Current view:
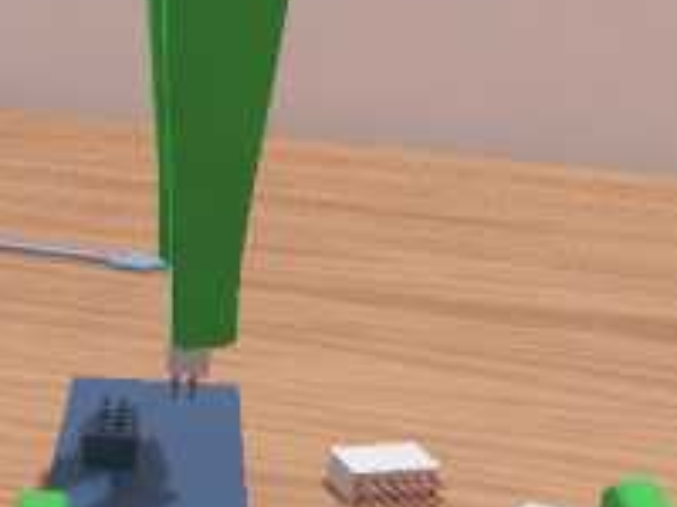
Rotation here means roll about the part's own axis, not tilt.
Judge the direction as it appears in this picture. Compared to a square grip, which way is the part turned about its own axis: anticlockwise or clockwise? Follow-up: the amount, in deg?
5° clockwise

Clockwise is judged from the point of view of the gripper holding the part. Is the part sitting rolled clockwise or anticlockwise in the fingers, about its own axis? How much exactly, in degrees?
5° clockwise

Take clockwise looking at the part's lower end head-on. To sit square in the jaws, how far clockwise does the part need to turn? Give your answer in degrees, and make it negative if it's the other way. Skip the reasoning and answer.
5
